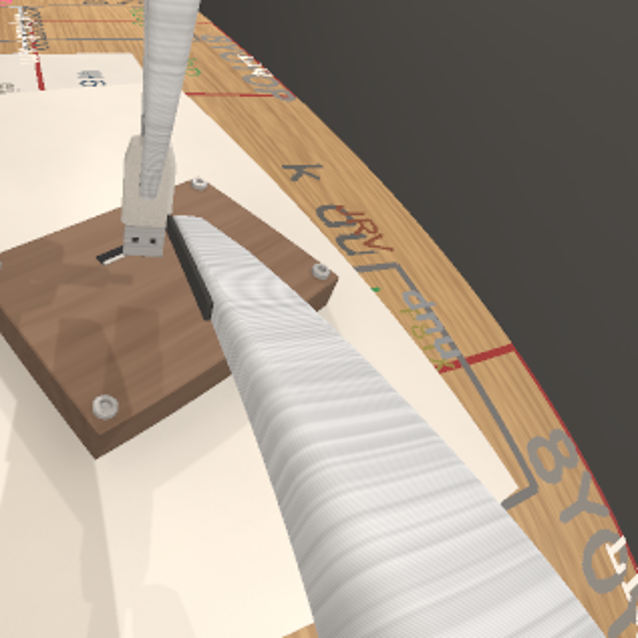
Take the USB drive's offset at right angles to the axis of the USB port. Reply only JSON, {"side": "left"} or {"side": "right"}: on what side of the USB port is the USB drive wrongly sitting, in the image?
{"side": "right"}
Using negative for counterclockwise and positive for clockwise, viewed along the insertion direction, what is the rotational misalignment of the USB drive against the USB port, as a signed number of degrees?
+40°
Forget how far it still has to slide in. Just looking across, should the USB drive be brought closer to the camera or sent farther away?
farther away
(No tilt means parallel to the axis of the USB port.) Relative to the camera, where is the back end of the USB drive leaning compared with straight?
Away from the camera
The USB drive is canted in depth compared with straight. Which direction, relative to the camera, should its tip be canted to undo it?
Away from the camera
